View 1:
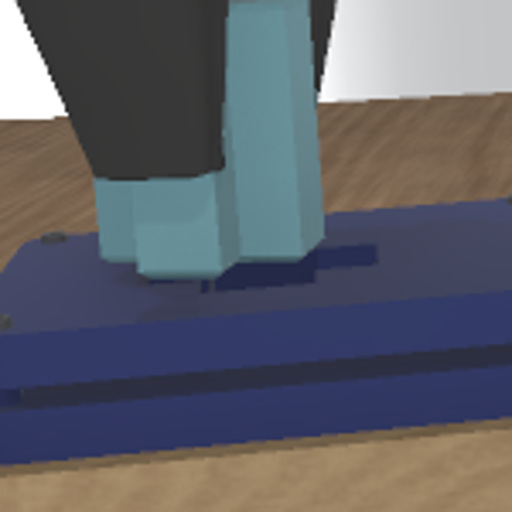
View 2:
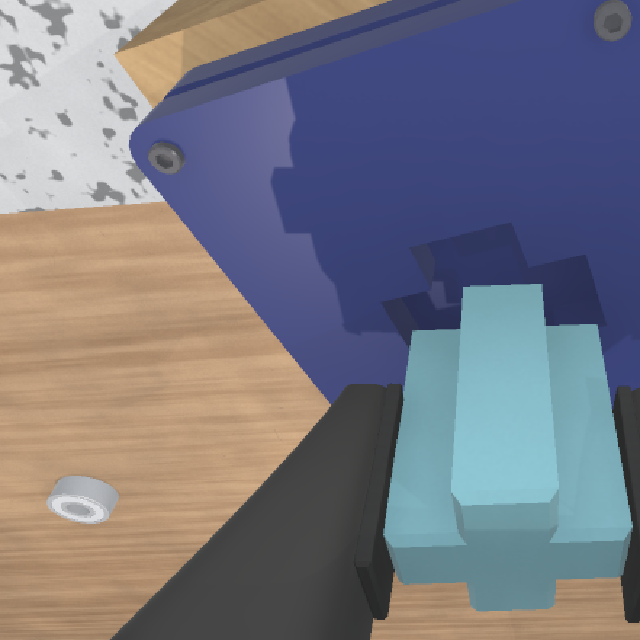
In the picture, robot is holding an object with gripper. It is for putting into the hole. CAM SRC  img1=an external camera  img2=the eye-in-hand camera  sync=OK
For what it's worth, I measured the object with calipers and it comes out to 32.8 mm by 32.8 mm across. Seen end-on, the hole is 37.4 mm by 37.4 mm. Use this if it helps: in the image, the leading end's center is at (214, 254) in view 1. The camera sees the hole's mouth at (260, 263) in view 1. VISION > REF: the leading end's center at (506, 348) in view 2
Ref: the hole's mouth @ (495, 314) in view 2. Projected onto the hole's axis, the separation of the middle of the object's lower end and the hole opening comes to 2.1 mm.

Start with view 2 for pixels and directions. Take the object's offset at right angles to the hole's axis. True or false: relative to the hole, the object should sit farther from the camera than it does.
False
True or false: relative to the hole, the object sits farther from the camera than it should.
True
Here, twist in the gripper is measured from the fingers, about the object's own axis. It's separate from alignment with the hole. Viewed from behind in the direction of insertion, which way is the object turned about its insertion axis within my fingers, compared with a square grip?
Anticlockwise
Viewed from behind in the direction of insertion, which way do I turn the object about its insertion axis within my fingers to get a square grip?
Clockwise
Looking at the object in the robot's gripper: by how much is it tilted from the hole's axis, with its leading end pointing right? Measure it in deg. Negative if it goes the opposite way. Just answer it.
-1
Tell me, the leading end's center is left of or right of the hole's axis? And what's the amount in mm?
right, 2 mm
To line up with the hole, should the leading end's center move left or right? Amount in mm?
left, 2 mm
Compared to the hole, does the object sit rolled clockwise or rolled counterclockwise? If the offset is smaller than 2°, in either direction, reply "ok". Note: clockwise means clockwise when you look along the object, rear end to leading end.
clockwise
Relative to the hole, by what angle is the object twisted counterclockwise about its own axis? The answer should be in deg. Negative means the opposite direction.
-15
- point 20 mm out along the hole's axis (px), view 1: (248, 140)
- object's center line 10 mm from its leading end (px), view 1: (209, 192)
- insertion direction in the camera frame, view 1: [0.06, 0.98, 0.17]
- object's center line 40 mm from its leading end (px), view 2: (509, 559)
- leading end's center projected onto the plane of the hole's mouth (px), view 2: (506, 339)
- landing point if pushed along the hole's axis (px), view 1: (216, 267)
